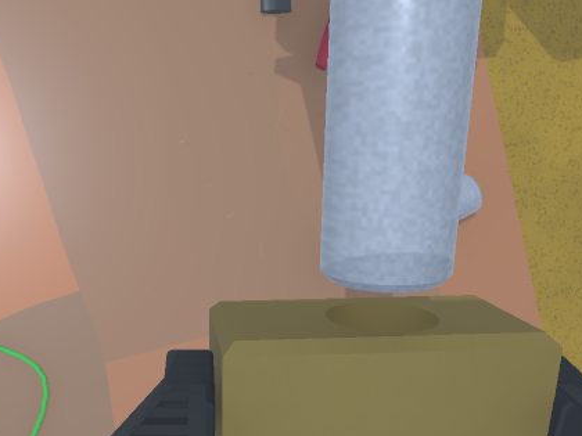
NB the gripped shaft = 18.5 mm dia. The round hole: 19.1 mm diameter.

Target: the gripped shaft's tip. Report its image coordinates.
(383, 278)
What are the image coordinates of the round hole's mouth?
(380, 316)
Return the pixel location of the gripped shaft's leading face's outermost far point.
(384, 266)
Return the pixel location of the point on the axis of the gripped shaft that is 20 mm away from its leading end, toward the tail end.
(394, 135)
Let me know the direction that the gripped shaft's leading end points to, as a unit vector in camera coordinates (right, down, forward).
[0.02, 0.95, 0.32]
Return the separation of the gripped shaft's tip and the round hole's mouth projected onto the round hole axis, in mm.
10.0 mm
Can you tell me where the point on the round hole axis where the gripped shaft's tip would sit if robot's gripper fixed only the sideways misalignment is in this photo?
(385, 258)
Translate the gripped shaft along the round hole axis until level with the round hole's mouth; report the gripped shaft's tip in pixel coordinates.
(378, 343)
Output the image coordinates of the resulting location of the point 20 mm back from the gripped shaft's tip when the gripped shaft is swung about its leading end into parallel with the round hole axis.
(395, 135)
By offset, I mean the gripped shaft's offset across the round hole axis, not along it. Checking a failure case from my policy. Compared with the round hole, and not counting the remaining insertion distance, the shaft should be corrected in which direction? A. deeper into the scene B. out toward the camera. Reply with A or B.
A
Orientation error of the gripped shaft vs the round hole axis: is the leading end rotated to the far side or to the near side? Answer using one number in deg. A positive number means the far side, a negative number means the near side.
1
